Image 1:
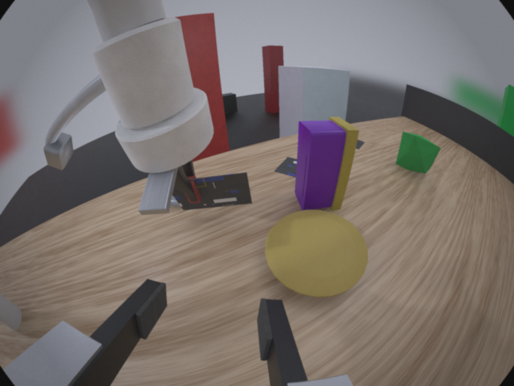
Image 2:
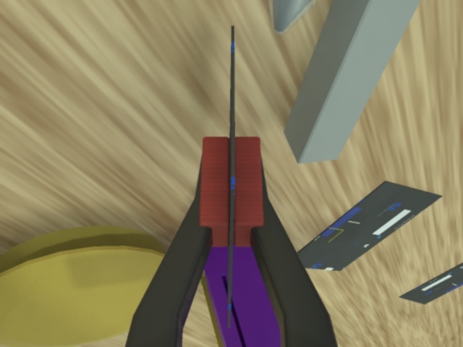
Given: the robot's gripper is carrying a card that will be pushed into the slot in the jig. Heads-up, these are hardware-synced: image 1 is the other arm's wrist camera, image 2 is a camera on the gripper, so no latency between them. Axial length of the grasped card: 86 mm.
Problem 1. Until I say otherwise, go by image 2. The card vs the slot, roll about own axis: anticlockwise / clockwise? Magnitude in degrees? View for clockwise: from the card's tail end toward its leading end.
clockwise, 16°
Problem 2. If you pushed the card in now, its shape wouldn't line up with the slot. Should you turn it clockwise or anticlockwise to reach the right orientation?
Turn it anticlockwise.
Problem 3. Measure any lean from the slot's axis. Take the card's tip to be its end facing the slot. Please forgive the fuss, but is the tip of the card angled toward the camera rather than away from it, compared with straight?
Yes
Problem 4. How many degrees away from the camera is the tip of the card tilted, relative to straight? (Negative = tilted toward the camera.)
-3°
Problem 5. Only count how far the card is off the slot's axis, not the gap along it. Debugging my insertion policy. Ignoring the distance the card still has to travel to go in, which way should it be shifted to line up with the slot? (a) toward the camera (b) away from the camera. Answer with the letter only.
a
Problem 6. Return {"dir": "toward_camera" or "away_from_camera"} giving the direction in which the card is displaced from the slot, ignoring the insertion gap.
{"dir": "away_from_camera"}
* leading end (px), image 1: (249, 189)
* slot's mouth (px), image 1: (304, 178)
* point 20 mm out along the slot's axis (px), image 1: (286, 180)
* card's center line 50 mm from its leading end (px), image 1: (204, 194)
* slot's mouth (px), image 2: (238, 327)
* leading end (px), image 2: (229, 259)
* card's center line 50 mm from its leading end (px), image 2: (231, 178)
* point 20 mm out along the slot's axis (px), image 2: (237, 312)
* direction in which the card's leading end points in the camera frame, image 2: [-0.01, 0.62, 0.79]
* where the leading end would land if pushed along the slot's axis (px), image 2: (234, 315)
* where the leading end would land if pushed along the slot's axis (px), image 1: (304, 183)
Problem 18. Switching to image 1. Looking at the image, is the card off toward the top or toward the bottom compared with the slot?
It's off toward the bottom of the image.
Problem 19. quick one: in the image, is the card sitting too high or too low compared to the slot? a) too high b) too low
b
